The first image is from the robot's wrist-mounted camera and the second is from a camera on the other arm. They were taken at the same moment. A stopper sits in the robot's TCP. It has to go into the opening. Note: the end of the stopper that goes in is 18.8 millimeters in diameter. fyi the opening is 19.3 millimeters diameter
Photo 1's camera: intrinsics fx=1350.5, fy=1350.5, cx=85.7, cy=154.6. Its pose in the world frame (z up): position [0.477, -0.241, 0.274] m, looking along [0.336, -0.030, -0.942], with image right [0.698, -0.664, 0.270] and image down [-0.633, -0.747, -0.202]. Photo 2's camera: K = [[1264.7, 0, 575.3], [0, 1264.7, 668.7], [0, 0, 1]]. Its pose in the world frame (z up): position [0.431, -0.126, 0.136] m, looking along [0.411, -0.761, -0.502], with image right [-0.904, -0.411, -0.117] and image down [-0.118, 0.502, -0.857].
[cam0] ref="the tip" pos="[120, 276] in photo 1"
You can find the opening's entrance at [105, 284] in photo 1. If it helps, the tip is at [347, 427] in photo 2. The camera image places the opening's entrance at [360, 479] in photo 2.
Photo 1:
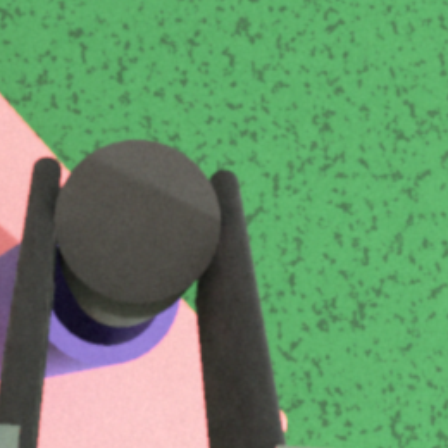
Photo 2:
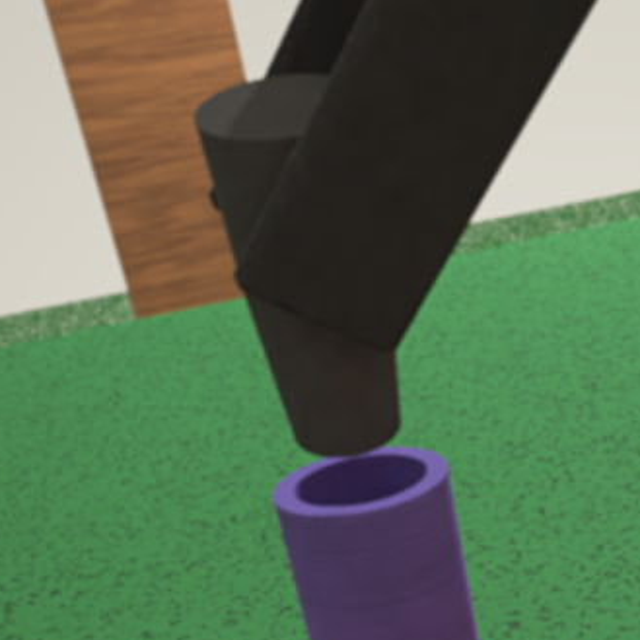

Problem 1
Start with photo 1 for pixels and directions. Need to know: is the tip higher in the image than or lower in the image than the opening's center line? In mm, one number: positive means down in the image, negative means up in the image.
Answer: 0

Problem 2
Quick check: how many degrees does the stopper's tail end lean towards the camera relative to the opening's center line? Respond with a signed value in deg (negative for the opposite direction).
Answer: 13

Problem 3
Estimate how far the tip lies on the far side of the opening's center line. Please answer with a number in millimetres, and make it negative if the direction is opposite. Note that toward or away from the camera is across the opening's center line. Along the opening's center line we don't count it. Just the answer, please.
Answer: 0
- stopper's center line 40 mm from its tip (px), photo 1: [135, 226]
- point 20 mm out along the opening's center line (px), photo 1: [145, 268]
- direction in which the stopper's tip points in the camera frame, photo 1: [-0.02, 0.24, 0.97]
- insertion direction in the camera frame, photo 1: [-0.27, 0.20, 0.94]
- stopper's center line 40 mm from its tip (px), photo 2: [287, 139]
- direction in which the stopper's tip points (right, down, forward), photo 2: [0.05, 0.71, 0.70]
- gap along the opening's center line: 8 mm
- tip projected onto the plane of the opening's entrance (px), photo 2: [359, 479]
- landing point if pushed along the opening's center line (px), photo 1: [105, 282]
